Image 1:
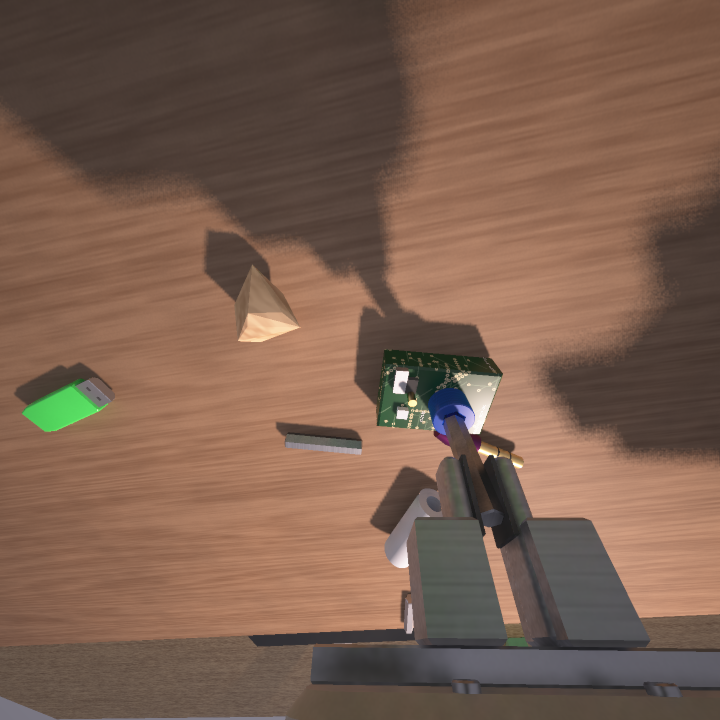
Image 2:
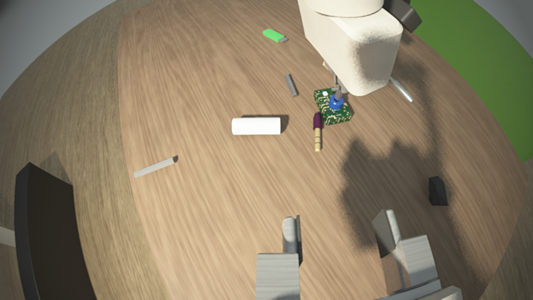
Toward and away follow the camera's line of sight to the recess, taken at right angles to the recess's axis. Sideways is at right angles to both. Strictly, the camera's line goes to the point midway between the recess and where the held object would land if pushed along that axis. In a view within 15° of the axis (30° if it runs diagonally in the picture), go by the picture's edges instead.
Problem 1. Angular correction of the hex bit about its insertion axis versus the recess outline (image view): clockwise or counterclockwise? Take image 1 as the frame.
clockwise
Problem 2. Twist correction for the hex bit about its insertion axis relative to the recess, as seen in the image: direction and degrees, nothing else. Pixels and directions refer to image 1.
clockwise 6°
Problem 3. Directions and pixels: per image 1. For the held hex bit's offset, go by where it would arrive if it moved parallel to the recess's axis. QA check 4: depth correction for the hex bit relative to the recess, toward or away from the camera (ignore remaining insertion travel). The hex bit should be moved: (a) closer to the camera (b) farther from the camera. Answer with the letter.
b
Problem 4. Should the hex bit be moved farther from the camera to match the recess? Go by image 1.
Yes
